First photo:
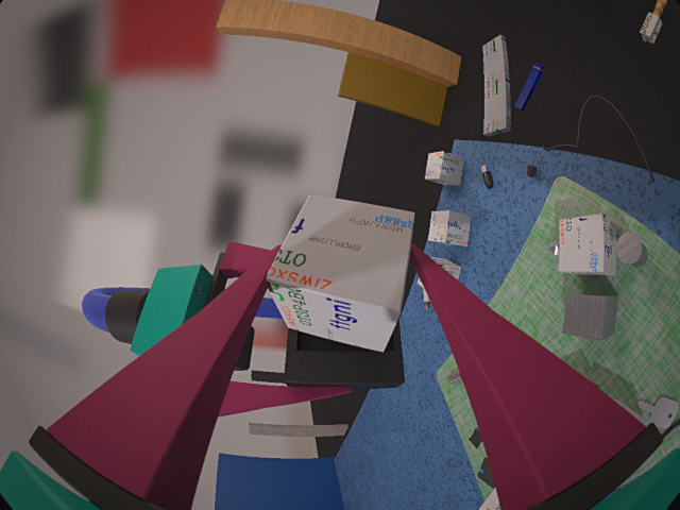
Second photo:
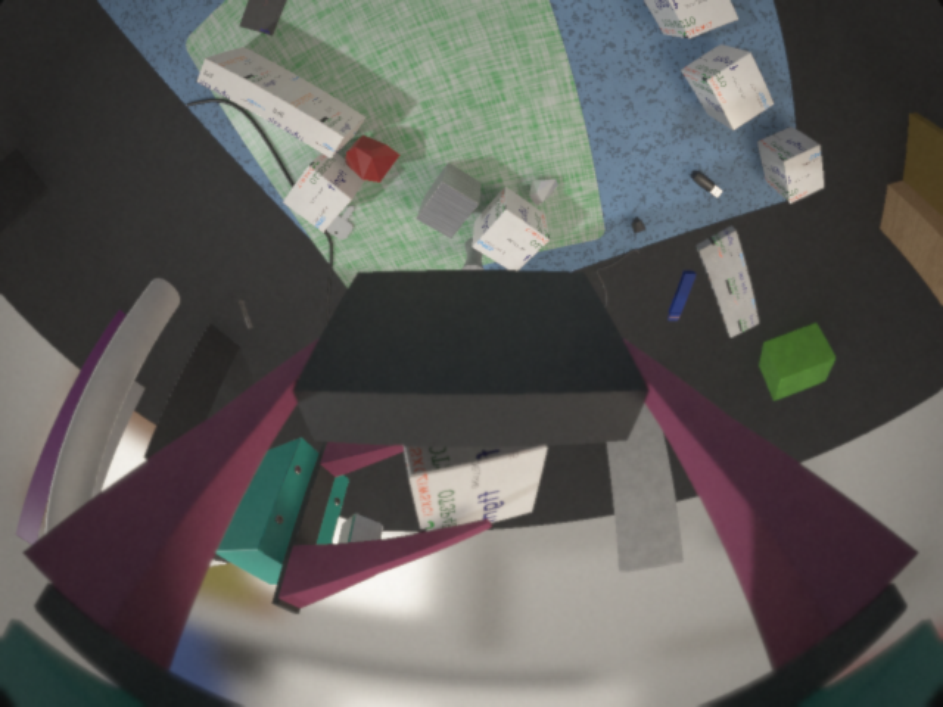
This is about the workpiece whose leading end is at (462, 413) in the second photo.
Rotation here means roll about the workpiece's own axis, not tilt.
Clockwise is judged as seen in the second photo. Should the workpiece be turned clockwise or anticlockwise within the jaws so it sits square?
clockwise
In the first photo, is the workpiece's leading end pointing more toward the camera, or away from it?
away
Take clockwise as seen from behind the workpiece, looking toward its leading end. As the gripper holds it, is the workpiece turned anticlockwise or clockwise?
clockwise
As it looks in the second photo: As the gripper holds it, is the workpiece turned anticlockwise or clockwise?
anticlockwise
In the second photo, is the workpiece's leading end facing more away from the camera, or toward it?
toward
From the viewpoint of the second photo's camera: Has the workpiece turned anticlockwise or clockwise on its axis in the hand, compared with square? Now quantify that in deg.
anticlockwise, 15 deg
